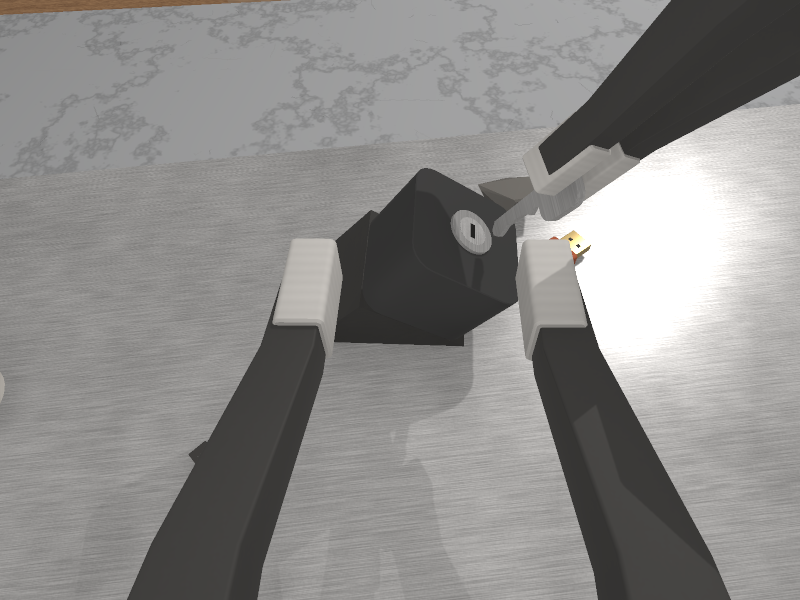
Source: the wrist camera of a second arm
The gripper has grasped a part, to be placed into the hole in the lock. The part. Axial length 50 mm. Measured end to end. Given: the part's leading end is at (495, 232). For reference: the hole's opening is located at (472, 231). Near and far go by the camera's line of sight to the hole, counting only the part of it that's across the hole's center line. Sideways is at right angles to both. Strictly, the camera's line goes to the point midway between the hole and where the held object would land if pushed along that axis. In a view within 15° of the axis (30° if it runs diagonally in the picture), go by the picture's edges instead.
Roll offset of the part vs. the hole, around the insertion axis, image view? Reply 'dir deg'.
ccw 22

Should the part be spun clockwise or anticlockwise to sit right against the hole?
clockwise

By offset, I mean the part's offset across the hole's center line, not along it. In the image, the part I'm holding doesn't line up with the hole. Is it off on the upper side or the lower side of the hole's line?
lower

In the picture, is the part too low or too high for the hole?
It's too low in the picture.

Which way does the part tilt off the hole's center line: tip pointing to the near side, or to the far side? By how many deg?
18 degrees to the far side

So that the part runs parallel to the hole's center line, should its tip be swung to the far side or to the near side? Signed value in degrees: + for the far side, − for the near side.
-18
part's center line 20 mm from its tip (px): (522, 211)
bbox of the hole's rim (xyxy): [470, 223, 475, 239]
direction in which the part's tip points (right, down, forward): [-0.35, 0.25, 0.90]
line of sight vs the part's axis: 37 degrees
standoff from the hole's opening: 8.6 mm
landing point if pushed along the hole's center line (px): (480, 243)
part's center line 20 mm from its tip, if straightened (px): (531, 204)
